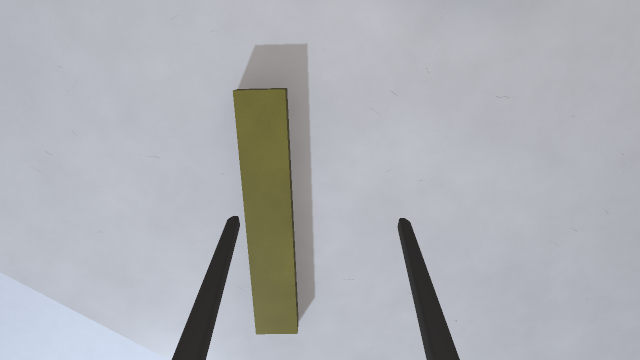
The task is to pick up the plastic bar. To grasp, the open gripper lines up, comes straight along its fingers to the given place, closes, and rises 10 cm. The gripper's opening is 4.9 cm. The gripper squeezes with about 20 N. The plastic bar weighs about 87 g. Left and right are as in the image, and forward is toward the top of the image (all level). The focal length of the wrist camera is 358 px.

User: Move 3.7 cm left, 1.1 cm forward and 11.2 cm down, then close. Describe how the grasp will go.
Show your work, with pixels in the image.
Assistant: Open fingertips: [217, 125] and [299, 126]
Their height above the table: 4.2 cm
Way in: clear.
Between the pads: nothing. They close 2.8 cm short of it.
Answer: The fingers miss it, and close on air.

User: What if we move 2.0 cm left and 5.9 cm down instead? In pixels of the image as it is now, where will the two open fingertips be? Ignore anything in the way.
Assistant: [225, 167] and [330, 168]

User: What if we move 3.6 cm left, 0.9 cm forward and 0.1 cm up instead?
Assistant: [115, 193] and [279, 195]
